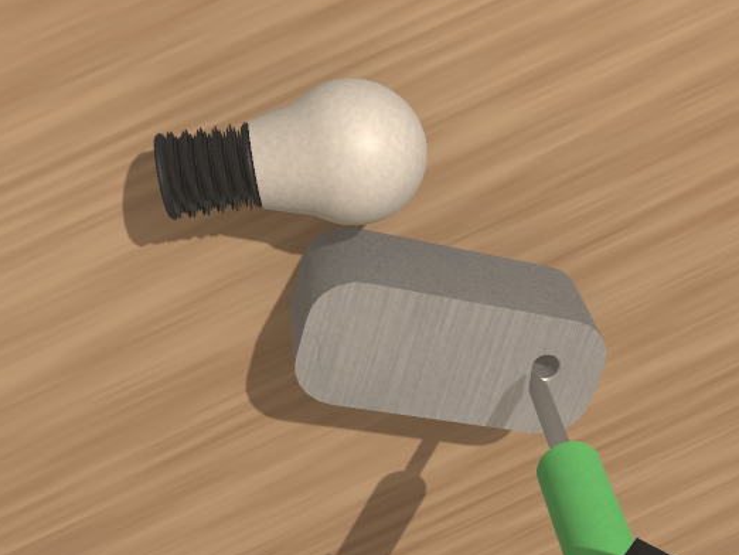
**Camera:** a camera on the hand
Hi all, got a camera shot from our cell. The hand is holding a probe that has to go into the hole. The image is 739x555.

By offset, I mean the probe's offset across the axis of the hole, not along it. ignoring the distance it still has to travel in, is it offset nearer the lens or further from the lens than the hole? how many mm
nearer the lens, 1.2 mm

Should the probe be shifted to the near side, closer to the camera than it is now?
No

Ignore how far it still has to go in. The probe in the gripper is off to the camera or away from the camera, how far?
To the camera, 1.2 mm.

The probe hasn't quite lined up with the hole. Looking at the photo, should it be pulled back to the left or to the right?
It should be pulled back to the right.

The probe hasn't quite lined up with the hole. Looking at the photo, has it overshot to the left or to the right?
It has overshot to the left.

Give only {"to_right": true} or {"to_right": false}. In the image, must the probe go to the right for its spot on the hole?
{"to_right": true}
